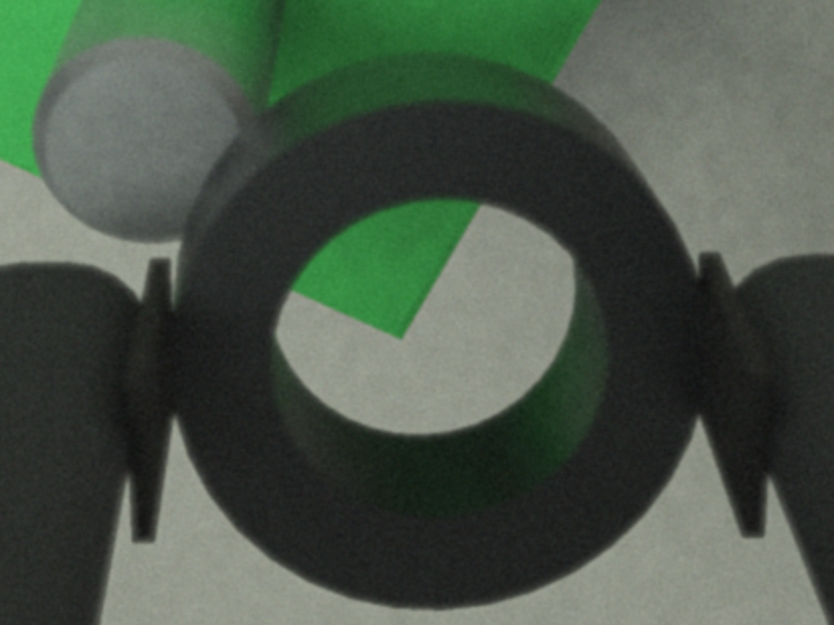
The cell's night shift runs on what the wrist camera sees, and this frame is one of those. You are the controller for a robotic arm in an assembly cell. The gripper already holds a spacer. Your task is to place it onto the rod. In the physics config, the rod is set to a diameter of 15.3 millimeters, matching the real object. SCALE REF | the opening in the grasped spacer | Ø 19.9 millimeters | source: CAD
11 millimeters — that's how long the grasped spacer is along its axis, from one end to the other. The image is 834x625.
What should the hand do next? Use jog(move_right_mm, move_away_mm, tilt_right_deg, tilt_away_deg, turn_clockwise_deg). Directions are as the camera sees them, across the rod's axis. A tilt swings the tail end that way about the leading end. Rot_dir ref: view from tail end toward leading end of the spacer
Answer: jog(-19.3, -5.2, -4, 10, 0)

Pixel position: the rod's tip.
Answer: [143, 149]

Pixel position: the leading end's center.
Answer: [422, 290]

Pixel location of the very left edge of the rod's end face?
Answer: [45, 136]

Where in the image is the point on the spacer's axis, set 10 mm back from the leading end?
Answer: [438, 352]

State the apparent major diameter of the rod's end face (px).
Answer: 199

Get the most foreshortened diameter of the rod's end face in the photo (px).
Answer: 176

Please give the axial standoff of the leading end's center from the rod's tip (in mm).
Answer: 4.2

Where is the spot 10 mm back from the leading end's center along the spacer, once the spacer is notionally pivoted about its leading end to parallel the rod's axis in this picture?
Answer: [422, 378]

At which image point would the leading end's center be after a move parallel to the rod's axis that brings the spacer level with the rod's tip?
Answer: [422, 257]
